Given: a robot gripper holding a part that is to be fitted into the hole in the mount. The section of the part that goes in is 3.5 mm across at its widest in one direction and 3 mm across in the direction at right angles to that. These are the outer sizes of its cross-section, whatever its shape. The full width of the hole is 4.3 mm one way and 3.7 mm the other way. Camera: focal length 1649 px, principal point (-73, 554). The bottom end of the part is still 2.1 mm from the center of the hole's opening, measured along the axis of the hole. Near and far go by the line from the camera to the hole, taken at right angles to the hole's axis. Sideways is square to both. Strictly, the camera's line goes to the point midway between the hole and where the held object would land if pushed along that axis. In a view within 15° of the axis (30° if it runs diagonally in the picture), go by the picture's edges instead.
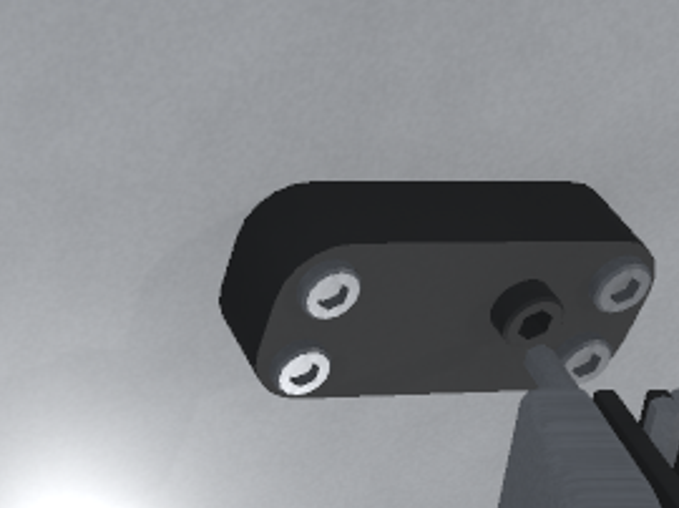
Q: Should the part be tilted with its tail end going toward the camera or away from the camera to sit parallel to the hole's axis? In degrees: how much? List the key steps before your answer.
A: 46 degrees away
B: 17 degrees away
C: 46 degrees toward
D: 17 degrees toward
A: Tip at (538, 356)
10 mm back along its center line: (566, 398)
If it were straight, that would be at (580, 412)
The difference has a component of 16.8 px toward the camera
At about 5.68 px/mm, that's 16.8 / 5.68 = 3.0 mm
Its tail end leans asin(3.0 / 10) = 17° that way, so its tip points away from the camera
Answer: B
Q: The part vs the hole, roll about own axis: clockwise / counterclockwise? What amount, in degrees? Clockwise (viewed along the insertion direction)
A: Can't tell exactly from this view: somewhere between 3 degrees counterclockwise and 33 degrees counterclockwise. A closer look or another angle would help.
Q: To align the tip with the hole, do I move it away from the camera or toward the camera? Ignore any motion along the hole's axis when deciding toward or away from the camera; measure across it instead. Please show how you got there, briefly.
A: Tip at (538, 356), hole at (535, 325)
Gap along the axis ≈ 2.1 mm
Pushed straight in, it lands at (529, 345)
Its miss has a component of 13.1 px away from the camera
Scale that way ≈ 5.71 px/mm
Offset = 13.1 / 5.71 = 2.3 mm
Answer: toward
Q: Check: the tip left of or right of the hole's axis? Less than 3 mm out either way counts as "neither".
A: neither
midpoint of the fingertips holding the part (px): (608, 475)
